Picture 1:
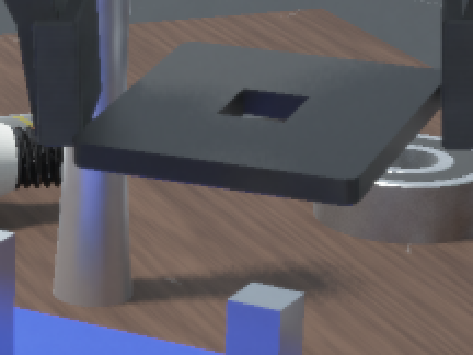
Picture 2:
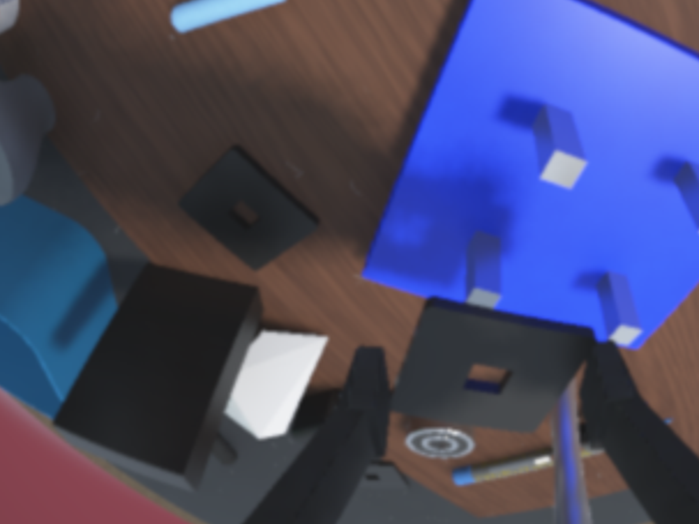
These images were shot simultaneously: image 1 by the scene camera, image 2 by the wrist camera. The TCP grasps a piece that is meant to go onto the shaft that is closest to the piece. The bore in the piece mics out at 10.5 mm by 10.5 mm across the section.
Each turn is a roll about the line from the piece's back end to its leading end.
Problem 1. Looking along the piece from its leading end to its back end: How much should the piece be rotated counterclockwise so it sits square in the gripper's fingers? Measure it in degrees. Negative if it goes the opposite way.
-17.7

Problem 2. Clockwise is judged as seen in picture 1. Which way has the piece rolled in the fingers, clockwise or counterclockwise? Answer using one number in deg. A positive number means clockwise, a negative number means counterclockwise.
17.7

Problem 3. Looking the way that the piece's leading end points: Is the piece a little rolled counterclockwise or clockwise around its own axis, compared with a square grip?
Clockwise

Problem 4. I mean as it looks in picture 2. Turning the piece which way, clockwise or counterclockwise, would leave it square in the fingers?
Counterclockwise
